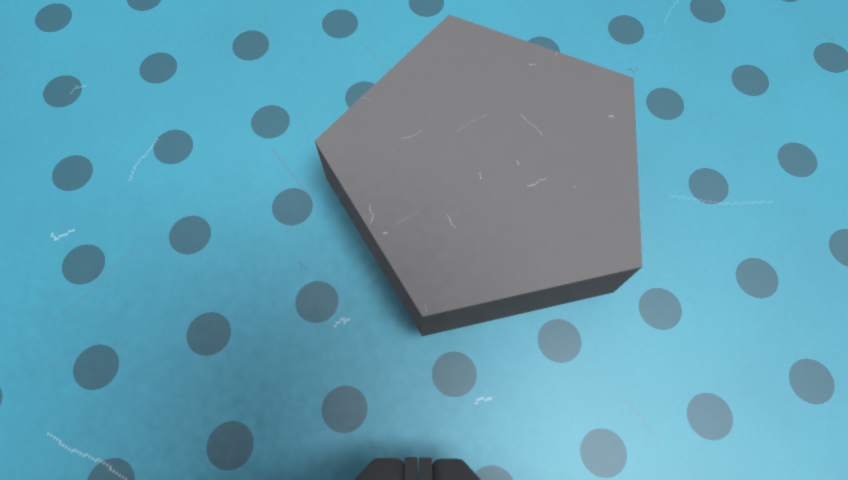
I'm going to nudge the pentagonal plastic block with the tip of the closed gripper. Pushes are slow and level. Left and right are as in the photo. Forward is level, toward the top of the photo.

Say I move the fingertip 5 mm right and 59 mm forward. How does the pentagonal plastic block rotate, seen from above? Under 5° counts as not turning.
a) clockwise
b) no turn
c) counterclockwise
a

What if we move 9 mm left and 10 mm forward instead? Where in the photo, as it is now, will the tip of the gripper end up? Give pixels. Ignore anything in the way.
(368, 415)

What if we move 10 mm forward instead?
(418, 415)

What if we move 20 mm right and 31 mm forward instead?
(524, 297)

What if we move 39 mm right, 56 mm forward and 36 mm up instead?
(686, 68)
